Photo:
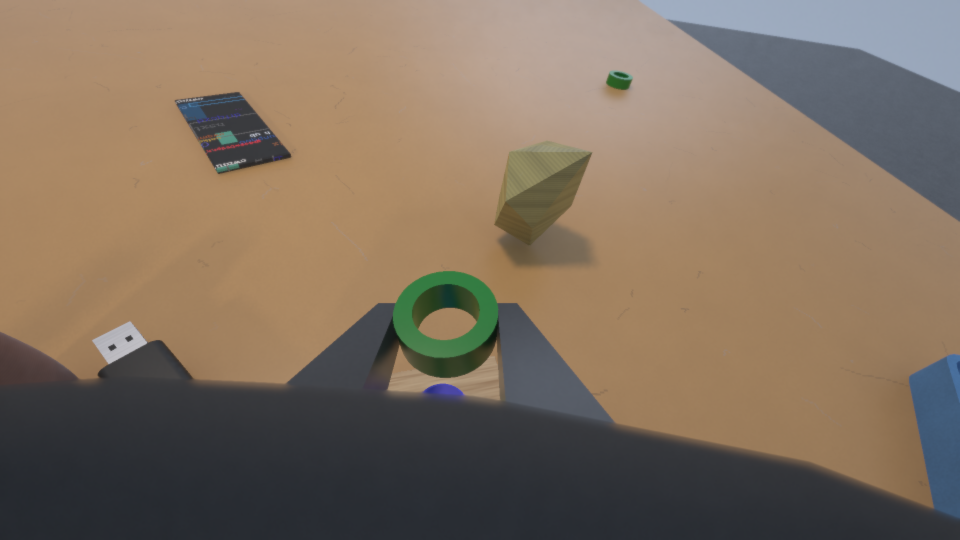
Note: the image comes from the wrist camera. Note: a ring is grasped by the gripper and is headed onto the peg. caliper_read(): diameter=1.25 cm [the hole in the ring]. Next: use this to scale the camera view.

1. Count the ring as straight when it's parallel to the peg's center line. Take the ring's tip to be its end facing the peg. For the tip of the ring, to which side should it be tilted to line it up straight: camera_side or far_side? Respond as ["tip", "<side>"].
["tip", "camera_side"]
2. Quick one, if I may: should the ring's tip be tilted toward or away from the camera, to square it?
Toward
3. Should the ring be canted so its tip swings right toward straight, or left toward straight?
Left
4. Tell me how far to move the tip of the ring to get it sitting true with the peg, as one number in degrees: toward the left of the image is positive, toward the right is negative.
7°
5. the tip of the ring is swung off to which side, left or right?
right
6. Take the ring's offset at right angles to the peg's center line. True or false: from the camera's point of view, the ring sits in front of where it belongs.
False
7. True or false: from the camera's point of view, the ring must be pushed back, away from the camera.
False
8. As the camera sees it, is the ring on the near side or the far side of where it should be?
the far side
